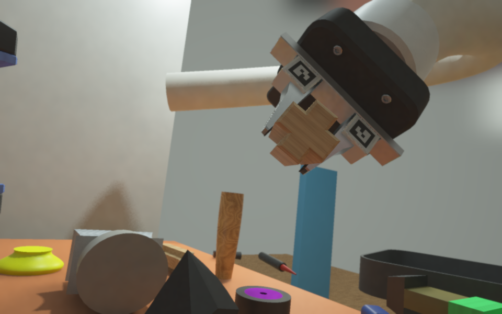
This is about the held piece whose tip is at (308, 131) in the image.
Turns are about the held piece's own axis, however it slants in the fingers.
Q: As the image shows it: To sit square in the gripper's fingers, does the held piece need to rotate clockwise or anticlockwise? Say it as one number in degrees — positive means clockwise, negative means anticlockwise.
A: 5
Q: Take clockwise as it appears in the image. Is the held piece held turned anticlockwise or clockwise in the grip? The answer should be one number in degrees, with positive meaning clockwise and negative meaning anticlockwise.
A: -5
